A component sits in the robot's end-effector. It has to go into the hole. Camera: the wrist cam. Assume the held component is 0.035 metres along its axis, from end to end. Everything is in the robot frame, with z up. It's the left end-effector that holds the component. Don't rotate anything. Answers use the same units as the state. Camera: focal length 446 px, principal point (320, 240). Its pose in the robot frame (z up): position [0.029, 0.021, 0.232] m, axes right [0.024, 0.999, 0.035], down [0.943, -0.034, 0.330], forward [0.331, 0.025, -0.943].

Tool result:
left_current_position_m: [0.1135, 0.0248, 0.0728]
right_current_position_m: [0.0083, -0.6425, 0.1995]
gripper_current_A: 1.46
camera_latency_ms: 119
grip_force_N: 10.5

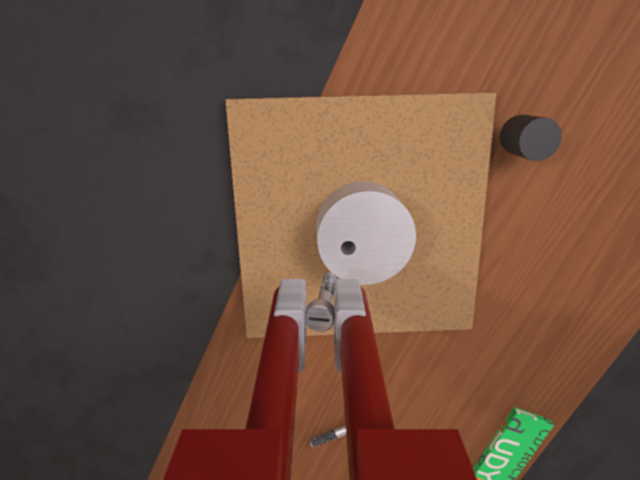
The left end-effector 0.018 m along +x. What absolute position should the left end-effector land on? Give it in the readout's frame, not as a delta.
[0.1315, 0.0248, 0.0728]

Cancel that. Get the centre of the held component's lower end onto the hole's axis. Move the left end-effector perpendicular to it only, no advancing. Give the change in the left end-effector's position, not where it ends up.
[-0.0061, 0.0097, 0.0000]
